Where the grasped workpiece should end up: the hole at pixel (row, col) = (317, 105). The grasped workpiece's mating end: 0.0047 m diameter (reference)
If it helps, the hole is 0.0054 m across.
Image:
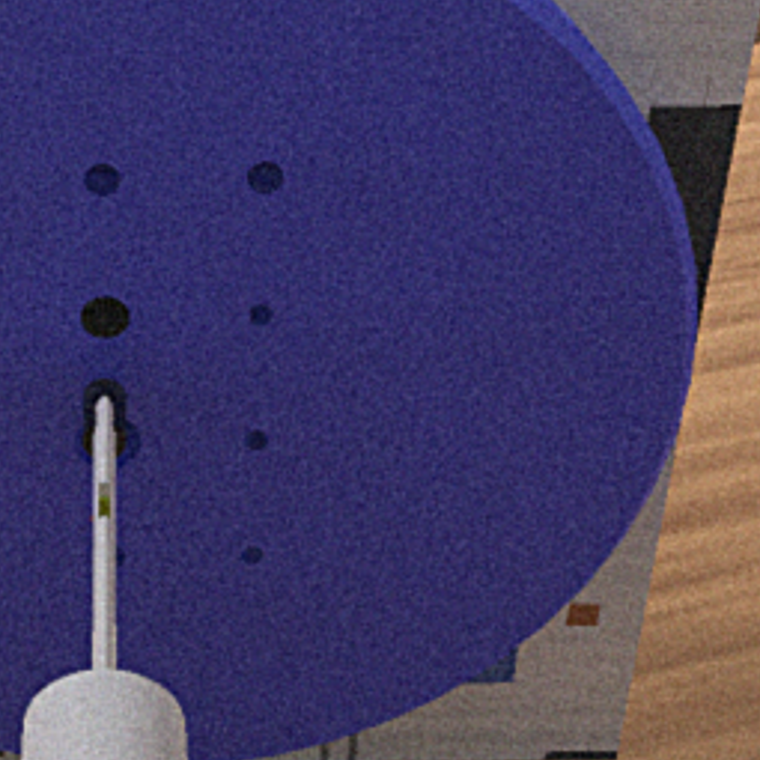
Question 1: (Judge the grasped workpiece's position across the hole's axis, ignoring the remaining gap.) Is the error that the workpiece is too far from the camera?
Yes
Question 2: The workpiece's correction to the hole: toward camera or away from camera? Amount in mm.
Toward camera, 9 mm.
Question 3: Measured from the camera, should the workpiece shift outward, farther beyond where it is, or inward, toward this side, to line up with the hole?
Inward
